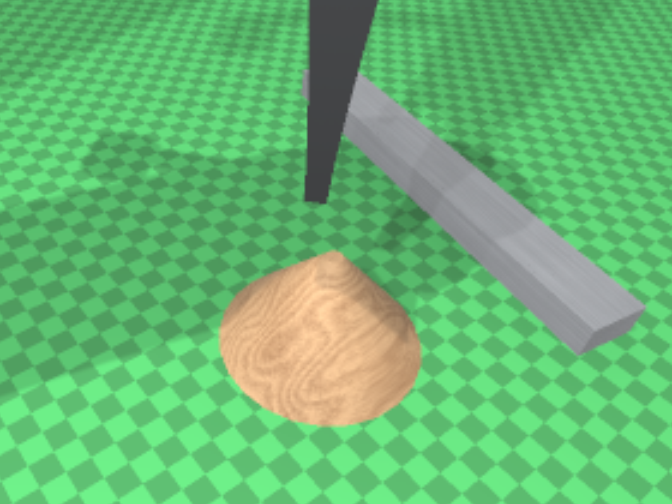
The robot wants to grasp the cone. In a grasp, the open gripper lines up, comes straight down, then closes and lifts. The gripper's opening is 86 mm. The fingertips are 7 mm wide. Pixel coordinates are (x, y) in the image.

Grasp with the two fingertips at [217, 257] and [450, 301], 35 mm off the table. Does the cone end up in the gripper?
No.
